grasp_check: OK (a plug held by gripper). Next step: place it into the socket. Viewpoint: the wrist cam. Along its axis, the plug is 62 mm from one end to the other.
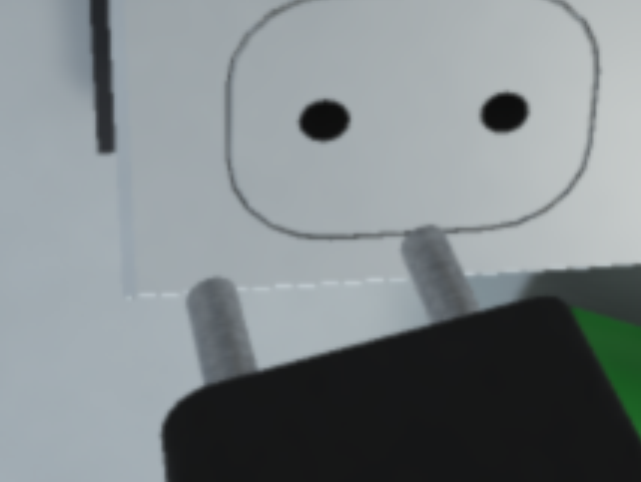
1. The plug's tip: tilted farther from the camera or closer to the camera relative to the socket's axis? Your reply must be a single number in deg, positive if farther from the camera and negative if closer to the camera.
-2
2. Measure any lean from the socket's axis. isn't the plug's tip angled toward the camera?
yes
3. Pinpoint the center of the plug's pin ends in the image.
(318, 266)
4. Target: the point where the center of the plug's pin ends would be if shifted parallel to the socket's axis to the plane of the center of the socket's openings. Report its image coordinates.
(311, 107)
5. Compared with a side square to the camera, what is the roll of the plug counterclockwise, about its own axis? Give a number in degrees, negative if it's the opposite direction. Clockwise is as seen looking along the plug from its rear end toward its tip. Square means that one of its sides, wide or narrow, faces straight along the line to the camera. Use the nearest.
-12
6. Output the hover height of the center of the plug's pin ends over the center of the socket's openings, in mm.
23.5 mm
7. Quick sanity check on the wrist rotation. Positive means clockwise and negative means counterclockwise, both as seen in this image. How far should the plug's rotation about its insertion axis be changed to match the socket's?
3°
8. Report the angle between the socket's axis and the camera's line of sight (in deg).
37 deg
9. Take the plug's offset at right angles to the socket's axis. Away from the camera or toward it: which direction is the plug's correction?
Away from the camera.
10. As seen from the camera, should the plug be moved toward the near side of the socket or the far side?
far
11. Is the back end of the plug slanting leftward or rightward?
It slants rightward.
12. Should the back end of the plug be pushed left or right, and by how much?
Left, 11°
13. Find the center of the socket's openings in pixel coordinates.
(415, 116)
